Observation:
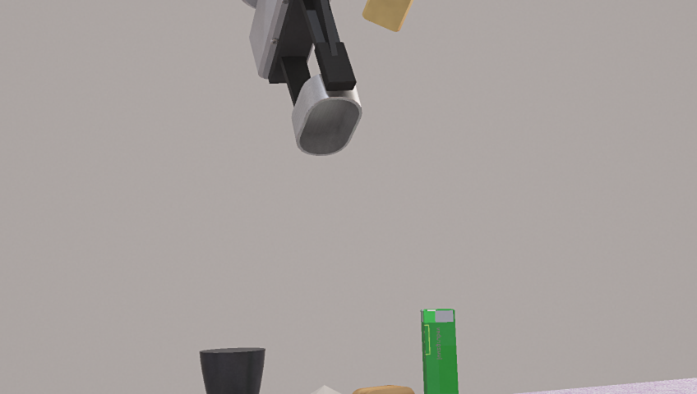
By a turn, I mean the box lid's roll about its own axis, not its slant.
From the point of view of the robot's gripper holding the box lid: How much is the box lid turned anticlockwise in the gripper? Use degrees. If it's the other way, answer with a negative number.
4.6

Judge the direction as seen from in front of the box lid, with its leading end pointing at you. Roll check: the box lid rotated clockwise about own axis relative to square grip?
Yes
